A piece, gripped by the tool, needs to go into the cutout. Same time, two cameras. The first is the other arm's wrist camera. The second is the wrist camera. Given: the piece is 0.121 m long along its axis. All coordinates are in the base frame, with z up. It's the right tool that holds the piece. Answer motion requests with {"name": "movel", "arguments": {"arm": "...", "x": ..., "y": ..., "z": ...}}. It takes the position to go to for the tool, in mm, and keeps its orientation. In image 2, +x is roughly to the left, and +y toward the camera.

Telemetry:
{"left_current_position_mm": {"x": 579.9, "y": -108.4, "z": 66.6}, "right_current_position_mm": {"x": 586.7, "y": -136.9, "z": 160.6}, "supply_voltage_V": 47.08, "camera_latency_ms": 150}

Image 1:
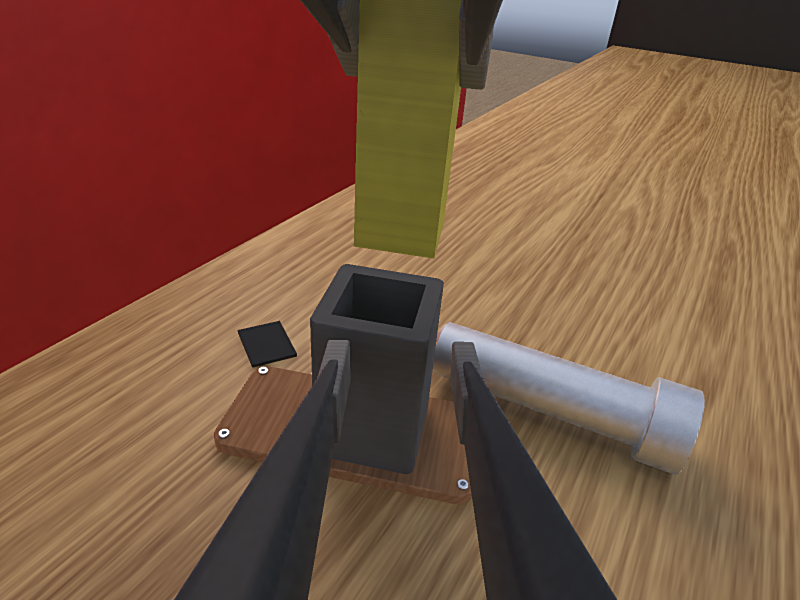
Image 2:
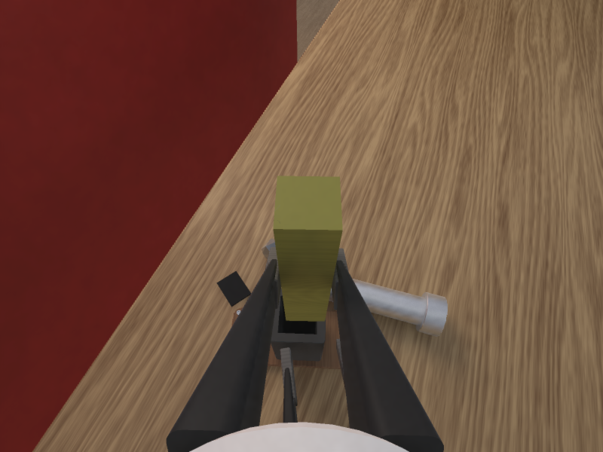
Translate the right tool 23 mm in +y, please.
{"name": "movel", "arguments": {"arm": "right", "x": 586.7, "y": -113.9, "z": 160.6}}

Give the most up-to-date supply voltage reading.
47.08 V

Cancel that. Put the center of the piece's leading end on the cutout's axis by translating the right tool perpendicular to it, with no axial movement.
{"name": "movel", "arguments": {"arm": "right", "x": 592.5, "y": -136.8, "z": 160.6}}
